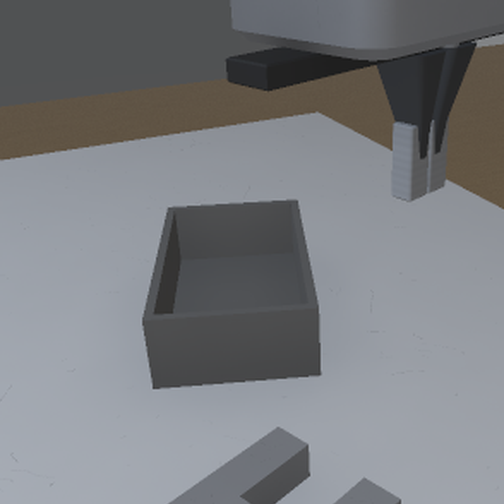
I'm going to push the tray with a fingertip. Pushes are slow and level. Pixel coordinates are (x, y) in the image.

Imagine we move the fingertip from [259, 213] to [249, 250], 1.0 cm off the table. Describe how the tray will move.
It slides along with almost no turn.
